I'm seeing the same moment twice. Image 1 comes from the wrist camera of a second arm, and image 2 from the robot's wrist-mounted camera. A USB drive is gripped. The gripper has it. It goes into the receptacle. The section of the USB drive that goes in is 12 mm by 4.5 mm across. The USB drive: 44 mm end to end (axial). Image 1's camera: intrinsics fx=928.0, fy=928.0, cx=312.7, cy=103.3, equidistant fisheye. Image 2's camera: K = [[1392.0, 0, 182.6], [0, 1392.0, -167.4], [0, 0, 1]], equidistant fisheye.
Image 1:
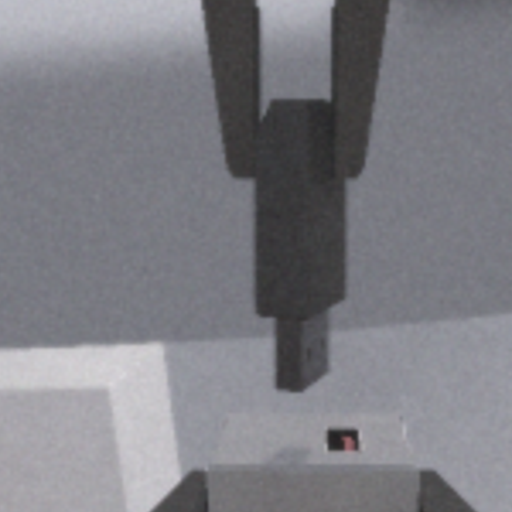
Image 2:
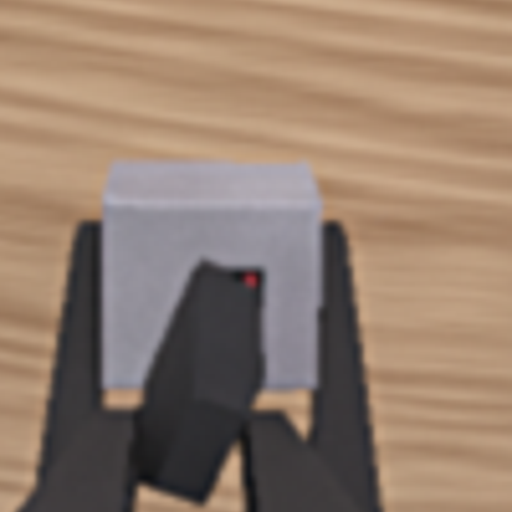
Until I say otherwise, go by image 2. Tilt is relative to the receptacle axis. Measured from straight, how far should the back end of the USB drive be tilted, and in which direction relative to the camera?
3°, toward the camera
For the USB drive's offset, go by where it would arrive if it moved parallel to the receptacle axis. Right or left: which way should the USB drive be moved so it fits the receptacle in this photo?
right
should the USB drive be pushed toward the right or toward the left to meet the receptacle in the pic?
toward the right
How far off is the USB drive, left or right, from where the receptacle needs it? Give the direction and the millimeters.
6 mm left
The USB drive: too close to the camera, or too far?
Too close
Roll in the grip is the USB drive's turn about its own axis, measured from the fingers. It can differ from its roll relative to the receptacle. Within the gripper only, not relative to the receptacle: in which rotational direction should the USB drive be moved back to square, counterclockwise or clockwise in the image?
Counterclockwise
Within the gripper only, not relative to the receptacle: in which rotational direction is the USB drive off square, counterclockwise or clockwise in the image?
Clockwise
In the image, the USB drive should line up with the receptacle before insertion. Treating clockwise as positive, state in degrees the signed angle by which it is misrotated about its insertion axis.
+21°
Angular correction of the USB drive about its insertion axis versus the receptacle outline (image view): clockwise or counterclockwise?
counterclockwise
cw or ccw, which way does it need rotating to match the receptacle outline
ccw
